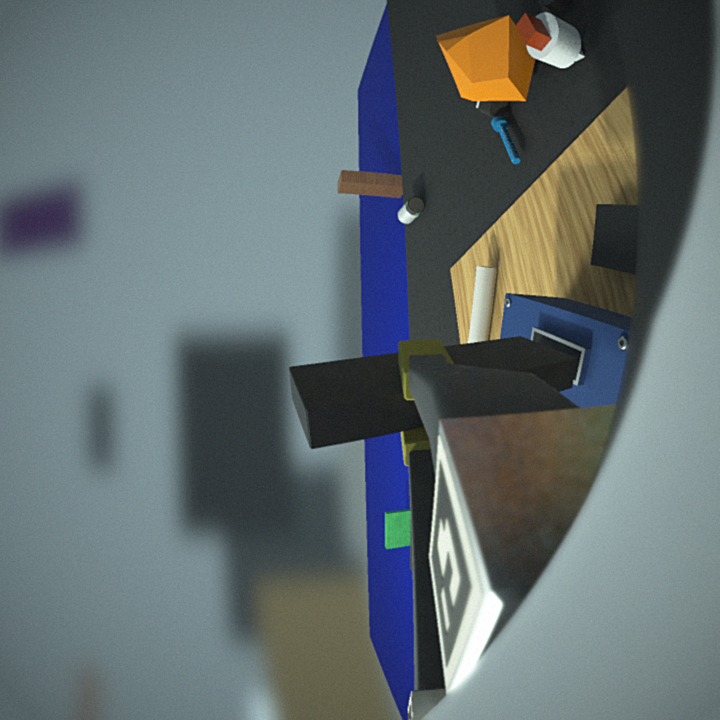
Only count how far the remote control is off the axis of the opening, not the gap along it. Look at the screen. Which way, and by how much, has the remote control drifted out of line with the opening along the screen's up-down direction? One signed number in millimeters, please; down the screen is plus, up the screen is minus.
+3 mm

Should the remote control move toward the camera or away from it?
away

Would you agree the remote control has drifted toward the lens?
Yes

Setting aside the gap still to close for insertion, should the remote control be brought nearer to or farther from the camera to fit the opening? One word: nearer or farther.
farther

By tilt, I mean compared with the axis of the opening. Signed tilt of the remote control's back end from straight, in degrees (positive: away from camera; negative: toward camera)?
-5°

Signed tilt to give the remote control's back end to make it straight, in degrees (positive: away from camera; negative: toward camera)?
+5°

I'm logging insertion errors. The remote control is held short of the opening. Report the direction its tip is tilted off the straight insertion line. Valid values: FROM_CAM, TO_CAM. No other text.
FROM_CAM

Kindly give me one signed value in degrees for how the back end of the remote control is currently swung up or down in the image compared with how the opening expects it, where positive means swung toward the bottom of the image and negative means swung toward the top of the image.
+6°

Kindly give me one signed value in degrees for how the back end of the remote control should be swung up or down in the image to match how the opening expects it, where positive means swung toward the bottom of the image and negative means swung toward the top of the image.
-6°

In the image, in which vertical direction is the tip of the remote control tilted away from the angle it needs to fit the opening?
Up
